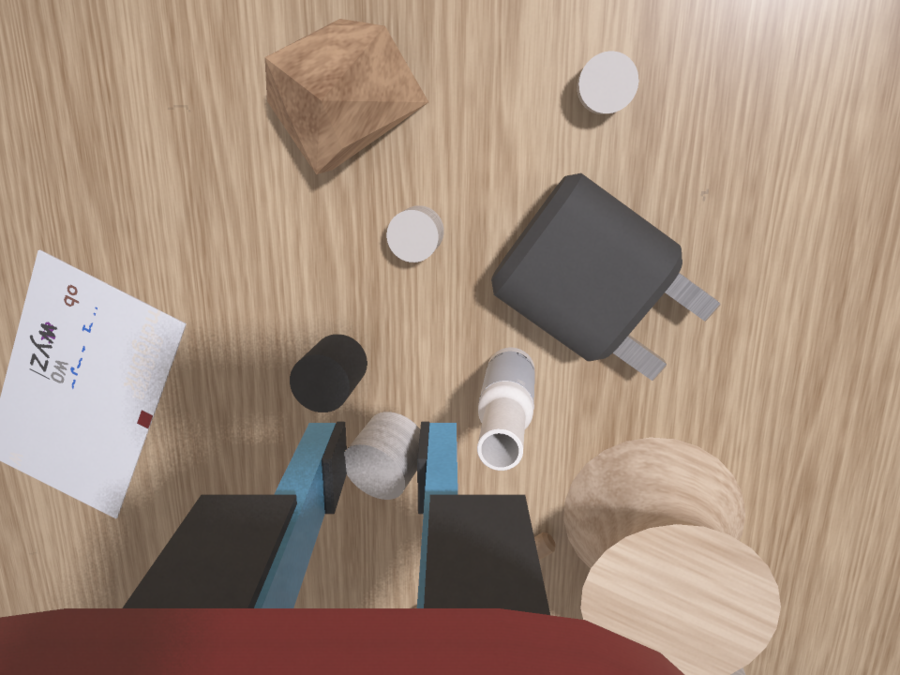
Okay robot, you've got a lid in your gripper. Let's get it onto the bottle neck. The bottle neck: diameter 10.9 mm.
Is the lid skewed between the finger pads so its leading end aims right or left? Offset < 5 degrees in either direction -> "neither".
right
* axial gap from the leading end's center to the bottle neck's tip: 9 mm
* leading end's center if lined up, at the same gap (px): (497, 469)
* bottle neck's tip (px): (500, 450)
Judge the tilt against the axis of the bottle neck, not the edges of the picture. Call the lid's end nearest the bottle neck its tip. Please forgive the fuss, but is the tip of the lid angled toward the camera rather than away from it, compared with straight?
Yes
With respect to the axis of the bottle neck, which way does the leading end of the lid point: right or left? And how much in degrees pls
11 degrees right
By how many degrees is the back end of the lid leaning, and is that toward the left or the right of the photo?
11°, toward the left.
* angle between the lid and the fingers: 28 degrees
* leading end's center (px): (398, 438)
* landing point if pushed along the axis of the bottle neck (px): (406, 420)
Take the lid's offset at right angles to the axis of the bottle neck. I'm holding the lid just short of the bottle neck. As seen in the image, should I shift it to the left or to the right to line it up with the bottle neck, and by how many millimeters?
To the right, 23 mm
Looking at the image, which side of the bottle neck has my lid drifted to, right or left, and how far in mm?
Left, 23 mm
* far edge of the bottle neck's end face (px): (493, 469)
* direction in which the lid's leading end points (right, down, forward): [0.39, -0.50, 0.77]
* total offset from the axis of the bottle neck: 23 mm
